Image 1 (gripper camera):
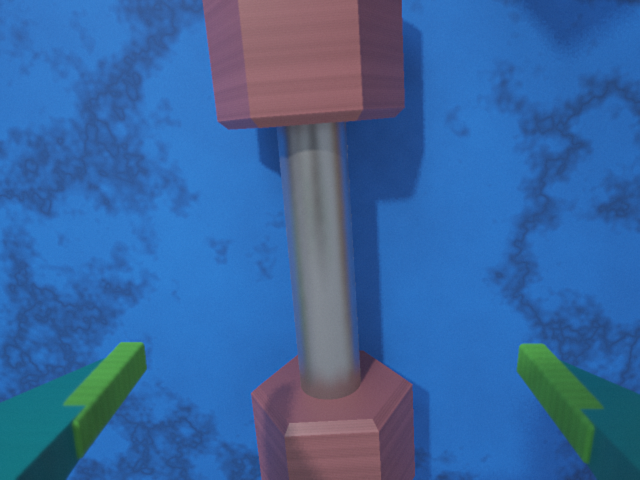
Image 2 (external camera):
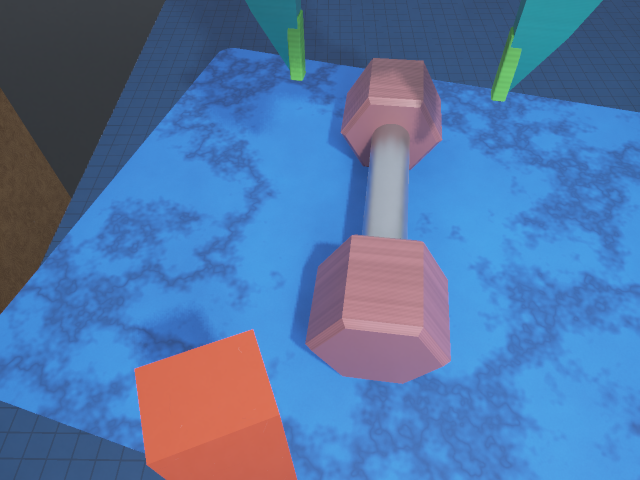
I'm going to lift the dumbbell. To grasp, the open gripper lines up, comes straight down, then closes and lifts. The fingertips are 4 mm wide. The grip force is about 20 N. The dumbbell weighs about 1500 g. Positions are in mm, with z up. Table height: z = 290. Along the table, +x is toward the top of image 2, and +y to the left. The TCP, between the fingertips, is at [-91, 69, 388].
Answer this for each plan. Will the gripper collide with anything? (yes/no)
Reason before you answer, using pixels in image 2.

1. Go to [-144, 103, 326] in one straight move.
Path of the gripper's tip: [395, 86] to [322, 263]
Height above the table: 98 mm to 36 mm
After 71 mm, a finger hits the dumbbell at [425, 248].
Answer: yes
